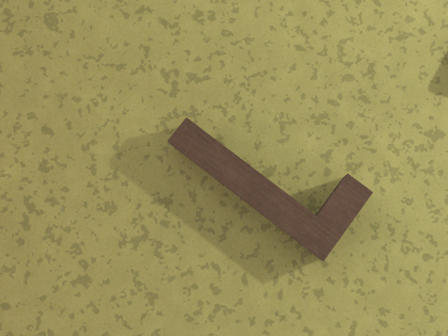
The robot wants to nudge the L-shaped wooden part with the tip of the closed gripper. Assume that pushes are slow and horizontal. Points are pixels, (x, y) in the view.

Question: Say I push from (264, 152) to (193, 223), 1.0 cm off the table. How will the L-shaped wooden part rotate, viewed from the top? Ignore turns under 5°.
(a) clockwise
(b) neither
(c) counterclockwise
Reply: c
